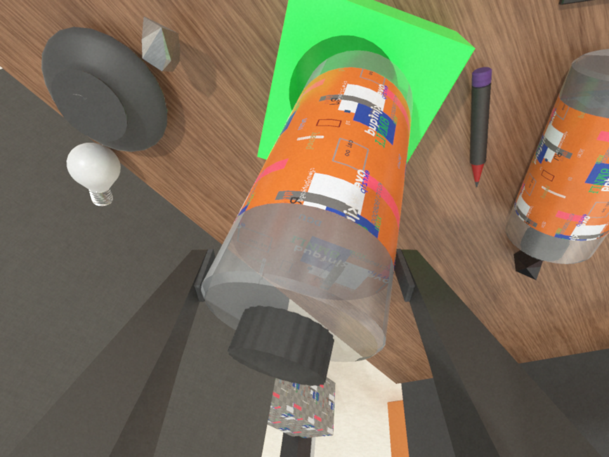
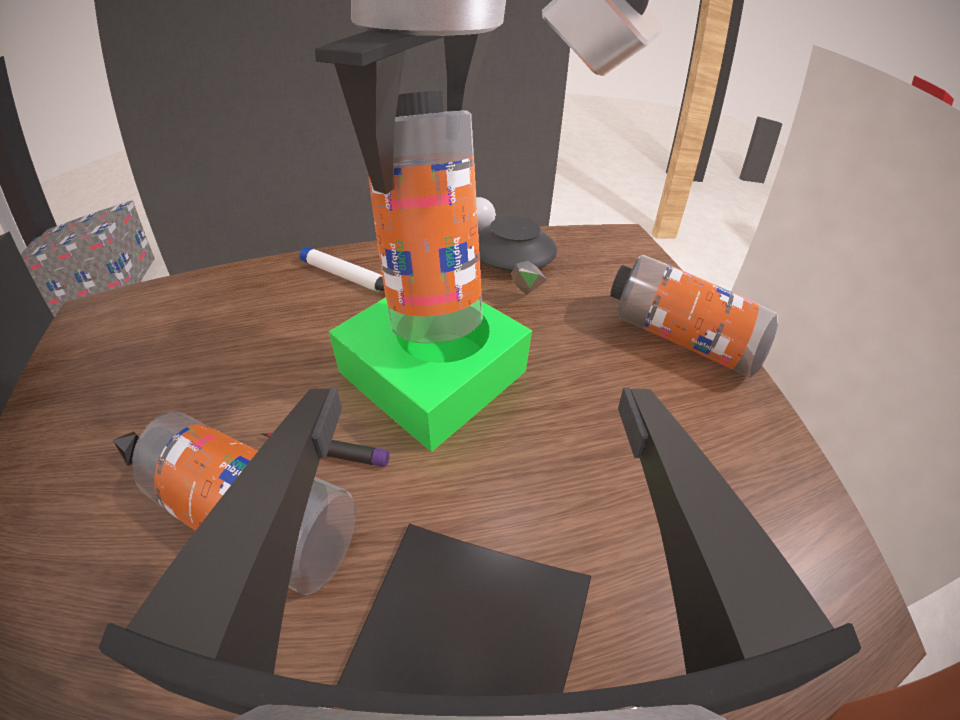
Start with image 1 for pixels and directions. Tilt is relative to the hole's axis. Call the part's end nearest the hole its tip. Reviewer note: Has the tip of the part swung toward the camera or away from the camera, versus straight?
The tip has swung 9° toward the camera.

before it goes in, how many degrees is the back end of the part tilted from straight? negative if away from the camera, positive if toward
-9°

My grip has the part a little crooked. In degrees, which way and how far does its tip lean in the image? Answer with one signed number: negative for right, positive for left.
-10°

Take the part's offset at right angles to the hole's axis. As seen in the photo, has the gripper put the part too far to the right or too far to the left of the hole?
It has put it too far to the right.

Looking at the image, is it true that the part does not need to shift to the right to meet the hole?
Yes
